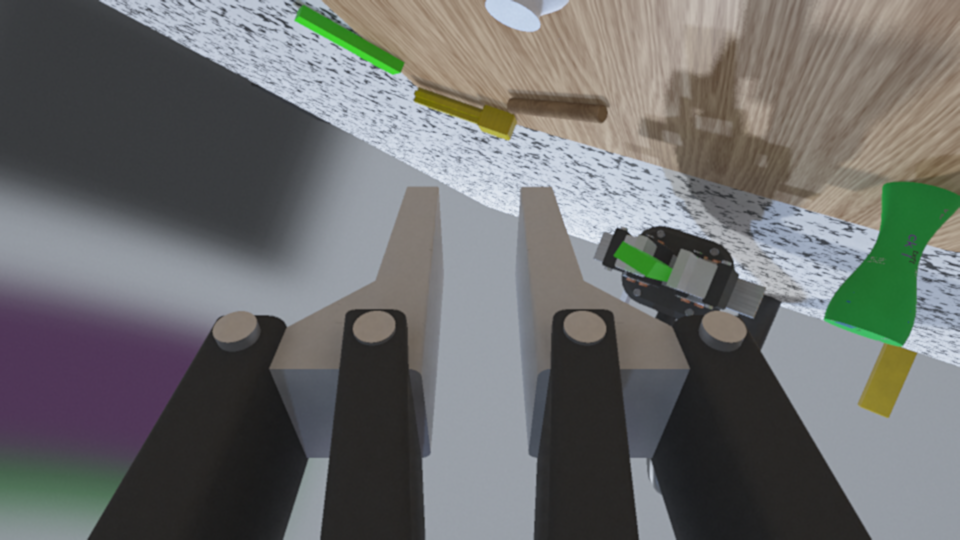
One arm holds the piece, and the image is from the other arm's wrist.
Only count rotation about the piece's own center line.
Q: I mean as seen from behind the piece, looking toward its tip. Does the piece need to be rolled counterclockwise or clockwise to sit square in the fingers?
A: clockwise
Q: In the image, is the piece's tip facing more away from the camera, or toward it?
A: toward
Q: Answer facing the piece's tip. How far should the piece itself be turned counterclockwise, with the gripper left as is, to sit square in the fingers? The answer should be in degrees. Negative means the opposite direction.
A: +12
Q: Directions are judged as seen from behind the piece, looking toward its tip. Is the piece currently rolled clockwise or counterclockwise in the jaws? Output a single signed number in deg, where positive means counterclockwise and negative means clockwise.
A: +12
